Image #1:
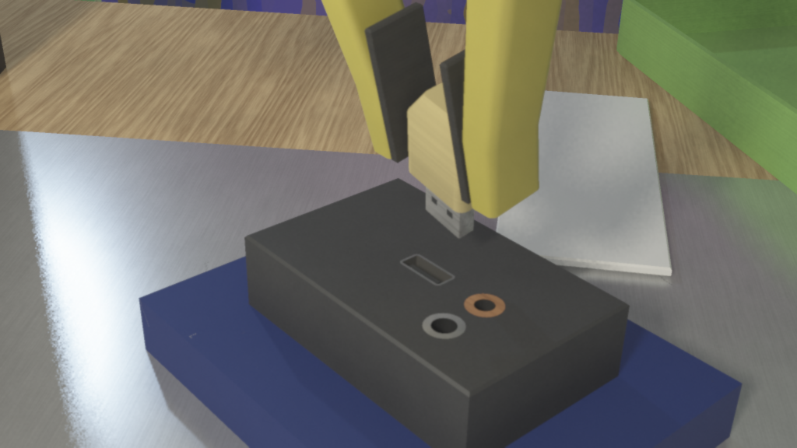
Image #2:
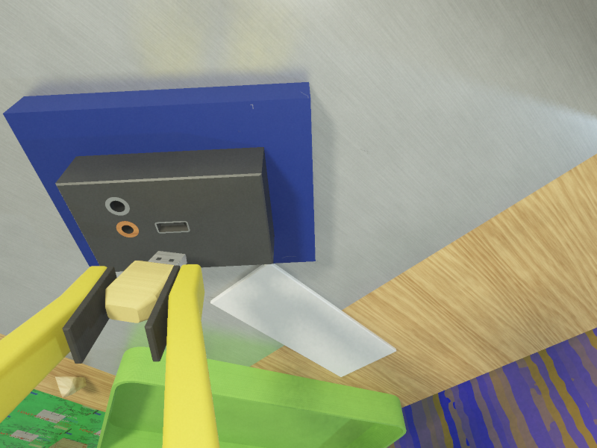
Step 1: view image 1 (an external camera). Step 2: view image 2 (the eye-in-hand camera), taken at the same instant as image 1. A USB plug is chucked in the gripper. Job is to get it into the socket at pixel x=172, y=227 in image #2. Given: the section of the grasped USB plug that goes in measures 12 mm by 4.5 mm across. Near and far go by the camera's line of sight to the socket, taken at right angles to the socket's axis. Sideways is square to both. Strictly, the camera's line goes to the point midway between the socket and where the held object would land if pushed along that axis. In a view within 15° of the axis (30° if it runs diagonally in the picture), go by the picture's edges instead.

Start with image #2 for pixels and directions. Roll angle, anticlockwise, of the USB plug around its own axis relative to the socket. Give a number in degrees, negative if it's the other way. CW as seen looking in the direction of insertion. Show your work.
Across its leading end, its midline runs from [158, 255] to [186, 258]
Matched to the socket, that would run from [159, 255] to [186, 257]
So it's rolled about 2° clockwise
=> -2
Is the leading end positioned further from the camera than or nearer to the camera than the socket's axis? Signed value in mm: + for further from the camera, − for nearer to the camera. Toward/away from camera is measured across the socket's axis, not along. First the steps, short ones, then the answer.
Image #2: leading end at [172, 256], socket at [172, 227]
Image #1: leading end at [449, 219], socket at [427, 269]
Let g be the gap along the axis, d the offset away from image #2's camera, and s the offset to the right in image #2
s ≈ 3.6 mm
In image #2 it looks 11.4 mm out along the axis: 0.69 g + 0.73 d - 0.01 s = 11.4
In image #1 it looks 4.6 mm across the axis (right is positive): 0.96 d - 0.29 s = 4.6
Solving: g = 10.4 mm, d = 5.9 mm
=> +5.9
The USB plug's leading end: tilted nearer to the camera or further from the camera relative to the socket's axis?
Further
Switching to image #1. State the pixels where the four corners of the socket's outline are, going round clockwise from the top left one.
[401, 262], [417, 255], [453, 277], [437, 284]
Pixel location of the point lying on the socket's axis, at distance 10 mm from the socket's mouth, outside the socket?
[428, 232]
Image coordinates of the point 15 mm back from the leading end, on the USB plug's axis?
[450, 173]
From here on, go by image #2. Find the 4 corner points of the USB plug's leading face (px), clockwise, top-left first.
[158, 250], [185, 253], [187, 263], [159, 259]
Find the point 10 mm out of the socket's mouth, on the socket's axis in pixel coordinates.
[167, 243]
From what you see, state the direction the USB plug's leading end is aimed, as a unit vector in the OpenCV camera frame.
[0.18, -0.46, 0.87]
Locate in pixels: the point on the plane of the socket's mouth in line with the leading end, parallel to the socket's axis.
[178, 239]
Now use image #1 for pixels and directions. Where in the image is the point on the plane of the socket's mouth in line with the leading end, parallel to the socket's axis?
[447, 258]
